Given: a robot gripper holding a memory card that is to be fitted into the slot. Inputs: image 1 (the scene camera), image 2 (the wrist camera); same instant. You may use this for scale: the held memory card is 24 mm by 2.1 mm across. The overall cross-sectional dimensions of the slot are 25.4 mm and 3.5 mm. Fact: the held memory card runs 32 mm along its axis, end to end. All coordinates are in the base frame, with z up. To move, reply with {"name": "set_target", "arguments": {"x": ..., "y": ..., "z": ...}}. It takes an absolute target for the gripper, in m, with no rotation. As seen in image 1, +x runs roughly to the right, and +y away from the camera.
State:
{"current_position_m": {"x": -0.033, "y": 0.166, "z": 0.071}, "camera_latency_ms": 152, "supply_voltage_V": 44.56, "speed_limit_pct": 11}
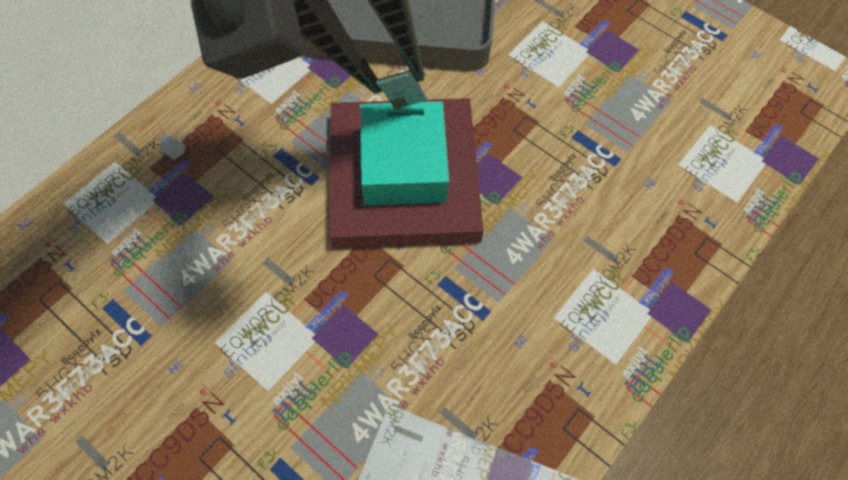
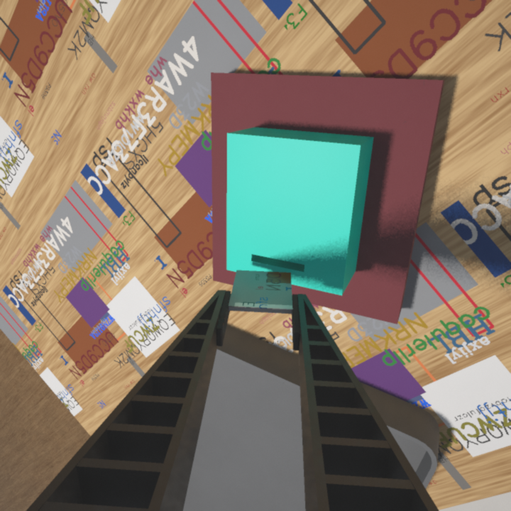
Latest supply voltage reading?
44.56 V

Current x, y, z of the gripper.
{"x": -0.033, "y": 0.166, "z": 0.071}

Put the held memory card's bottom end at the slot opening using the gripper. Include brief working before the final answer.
Now at {"x": -0.033, "y": 0.166, "z": 0.071}
Move by {"x": -0.004, "y": -0.004, "z": -0.006}
x: -0.033 - 0.004 = -0.037
y: 0.166 - 0.004 = 0.162
z: 0.071 - 0.006 = 0.065
Answer: {"name": "set_target", "arguments": {"x": -0.037, "y": 0.162, "z": 0.065}}
